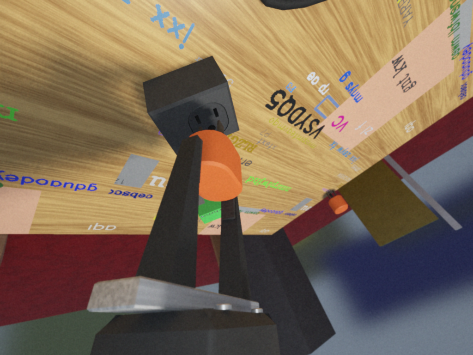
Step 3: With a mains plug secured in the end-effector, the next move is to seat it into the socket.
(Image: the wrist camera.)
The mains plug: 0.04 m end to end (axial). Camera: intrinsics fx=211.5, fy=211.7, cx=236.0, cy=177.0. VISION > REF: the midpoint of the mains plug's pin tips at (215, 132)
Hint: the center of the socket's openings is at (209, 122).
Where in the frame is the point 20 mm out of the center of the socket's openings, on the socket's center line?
(217, 142)

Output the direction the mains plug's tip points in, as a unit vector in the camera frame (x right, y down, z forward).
[-0.04, -0.82, 0.57]

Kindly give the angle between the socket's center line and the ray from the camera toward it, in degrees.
40°

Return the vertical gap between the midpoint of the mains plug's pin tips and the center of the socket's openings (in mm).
12 mm

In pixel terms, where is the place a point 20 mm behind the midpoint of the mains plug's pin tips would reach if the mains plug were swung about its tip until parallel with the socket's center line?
(224, 154)

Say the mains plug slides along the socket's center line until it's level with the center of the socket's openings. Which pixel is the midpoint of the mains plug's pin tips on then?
(210, 120)

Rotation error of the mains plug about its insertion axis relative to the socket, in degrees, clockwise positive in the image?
-10

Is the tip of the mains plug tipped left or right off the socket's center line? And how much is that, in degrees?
right, 17°

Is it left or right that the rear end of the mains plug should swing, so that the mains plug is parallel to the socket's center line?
right

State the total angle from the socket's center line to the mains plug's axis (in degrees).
17°
